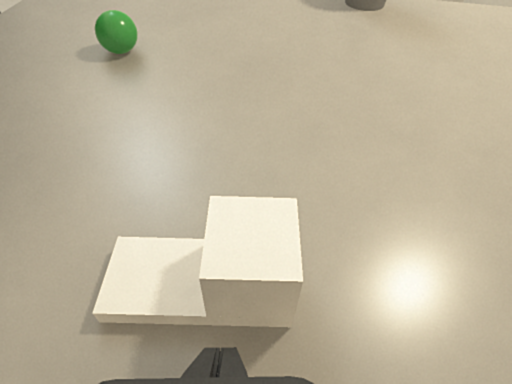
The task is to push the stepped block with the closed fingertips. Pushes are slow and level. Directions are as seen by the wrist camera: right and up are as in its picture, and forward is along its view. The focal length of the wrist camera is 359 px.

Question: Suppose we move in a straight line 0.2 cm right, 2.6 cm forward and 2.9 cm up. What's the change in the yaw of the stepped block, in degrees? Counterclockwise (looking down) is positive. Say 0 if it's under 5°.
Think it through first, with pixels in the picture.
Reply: The push goes from [220, 354] to [229, 271].
In the picture, it goes mostly up.
The center of mass is at [229, 266].
The push's line passes through the center of mass.
Pushing up, through the center of mass, slides it with almost no turn.
Answer: 0

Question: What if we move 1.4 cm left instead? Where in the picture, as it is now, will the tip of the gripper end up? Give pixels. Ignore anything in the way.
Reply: [187, 354]

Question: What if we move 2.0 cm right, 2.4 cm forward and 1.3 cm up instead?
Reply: [265, 304]

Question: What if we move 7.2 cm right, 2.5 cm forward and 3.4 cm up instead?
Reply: [370, 261]

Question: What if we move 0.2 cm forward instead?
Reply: [221, 351]

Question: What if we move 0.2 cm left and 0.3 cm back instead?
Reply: [215, 356]
